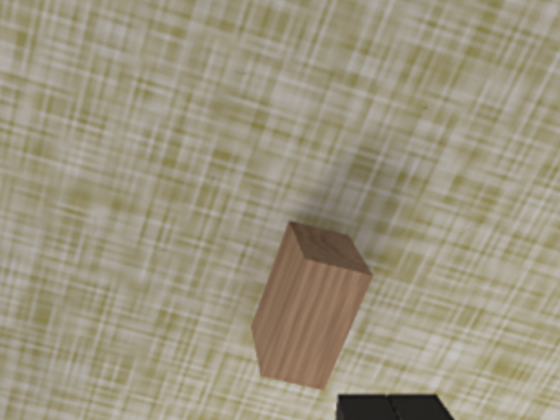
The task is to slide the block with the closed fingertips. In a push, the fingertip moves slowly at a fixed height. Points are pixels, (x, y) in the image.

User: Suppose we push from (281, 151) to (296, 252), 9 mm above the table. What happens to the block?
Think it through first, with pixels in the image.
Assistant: In the image, it goes mostly down.
The center of mass is at (306, 303). Projected to the push's height, it's at (302, 294).
The push's line passes through the center of mass.
Pushing down, through the center of mass, slides it with almost no turn.
Answer: It slides along with almost no turn.
